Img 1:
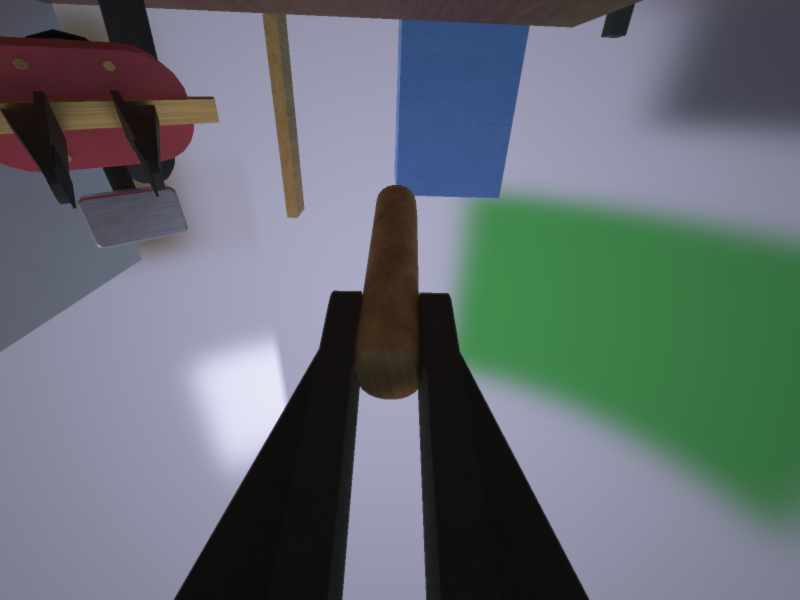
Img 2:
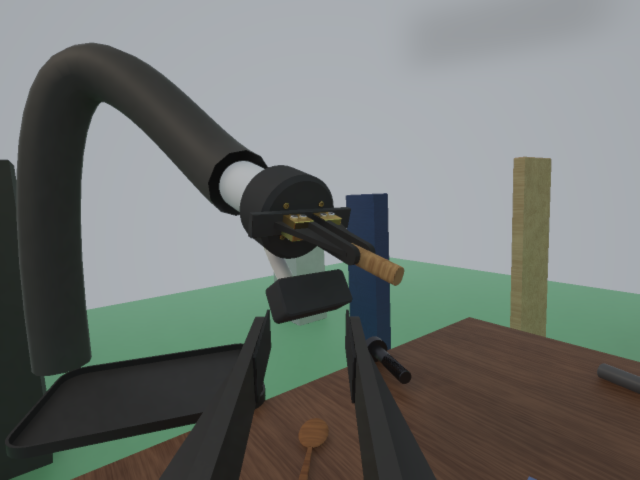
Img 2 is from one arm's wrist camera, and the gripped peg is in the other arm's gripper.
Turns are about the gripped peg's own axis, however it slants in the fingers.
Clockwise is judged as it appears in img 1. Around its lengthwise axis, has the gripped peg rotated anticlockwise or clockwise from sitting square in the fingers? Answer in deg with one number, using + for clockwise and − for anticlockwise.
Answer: -8.1
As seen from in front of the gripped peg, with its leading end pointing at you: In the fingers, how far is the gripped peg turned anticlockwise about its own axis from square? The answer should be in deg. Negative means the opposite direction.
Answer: -8.1
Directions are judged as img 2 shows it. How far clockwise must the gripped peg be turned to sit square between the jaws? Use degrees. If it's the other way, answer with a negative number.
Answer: -8.1
